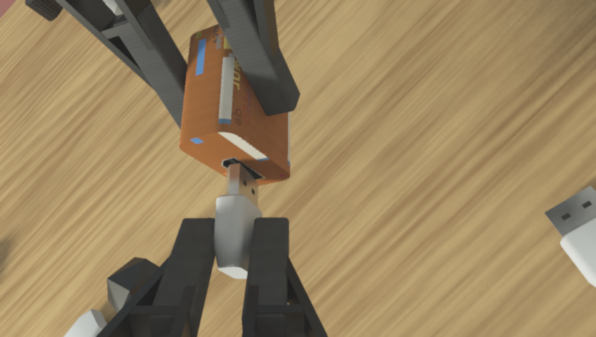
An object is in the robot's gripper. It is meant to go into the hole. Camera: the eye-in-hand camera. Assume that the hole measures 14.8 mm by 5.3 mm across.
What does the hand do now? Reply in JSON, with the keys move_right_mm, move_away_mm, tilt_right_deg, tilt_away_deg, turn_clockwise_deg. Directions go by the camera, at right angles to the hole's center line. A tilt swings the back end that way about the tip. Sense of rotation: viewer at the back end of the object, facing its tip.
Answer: {"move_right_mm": -0.2, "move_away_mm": -0.2, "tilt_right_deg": 0, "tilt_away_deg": 0, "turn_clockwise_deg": -12}
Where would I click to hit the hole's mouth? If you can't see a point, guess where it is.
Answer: x=241, y=170
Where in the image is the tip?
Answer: x=241, y=173
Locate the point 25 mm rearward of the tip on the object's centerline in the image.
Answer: x=237, y=265
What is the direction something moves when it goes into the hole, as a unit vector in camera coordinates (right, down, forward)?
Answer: [-0.01, -0.91, 0.41]
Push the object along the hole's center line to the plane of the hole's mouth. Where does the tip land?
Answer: x=242, y=170
